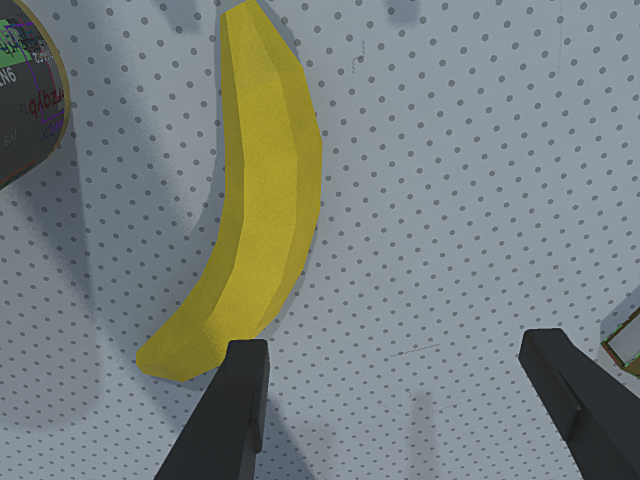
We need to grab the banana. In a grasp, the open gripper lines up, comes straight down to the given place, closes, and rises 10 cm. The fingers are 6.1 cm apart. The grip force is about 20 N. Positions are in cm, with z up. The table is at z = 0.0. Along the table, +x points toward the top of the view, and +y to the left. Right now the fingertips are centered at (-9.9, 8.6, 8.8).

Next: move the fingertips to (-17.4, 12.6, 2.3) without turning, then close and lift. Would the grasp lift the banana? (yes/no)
no

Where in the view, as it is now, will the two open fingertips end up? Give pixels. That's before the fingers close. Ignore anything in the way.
(197, 383) and (336, 378)

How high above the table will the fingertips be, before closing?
2.3 cm

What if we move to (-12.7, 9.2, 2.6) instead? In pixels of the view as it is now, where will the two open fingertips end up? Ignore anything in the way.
(269, 297) and (427, 292)

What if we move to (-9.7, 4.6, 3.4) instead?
(398, 240) and (575, 234)

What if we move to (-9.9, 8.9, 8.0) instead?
(257, 331) and (493, 322)
